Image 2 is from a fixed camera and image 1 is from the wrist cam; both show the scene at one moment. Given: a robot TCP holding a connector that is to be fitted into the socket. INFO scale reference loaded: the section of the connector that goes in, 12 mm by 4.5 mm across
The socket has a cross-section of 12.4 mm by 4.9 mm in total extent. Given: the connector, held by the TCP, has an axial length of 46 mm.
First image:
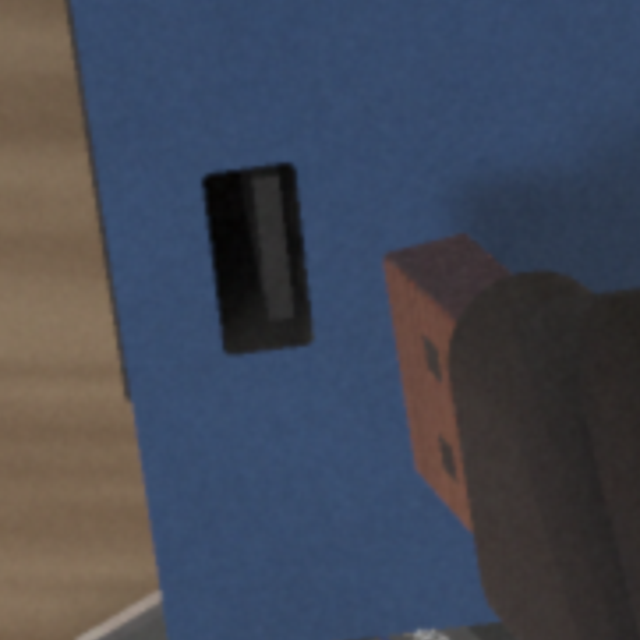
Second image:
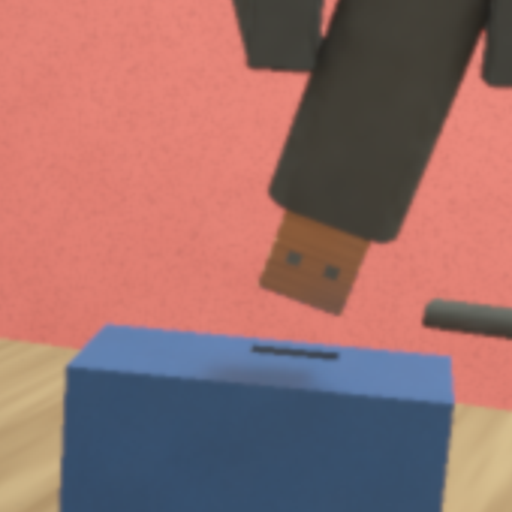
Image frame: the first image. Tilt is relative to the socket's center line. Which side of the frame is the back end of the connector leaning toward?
Right
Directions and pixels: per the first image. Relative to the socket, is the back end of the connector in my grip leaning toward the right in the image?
Yes
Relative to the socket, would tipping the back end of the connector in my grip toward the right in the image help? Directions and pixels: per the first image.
No
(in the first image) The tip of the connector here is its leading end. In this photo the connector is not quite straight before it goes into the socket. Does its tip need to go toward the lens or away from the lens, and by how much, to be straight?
Toward the lens, 15°
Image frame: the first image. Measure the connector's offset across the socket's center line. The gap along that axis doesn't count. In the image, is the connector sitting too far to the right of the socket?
Yes
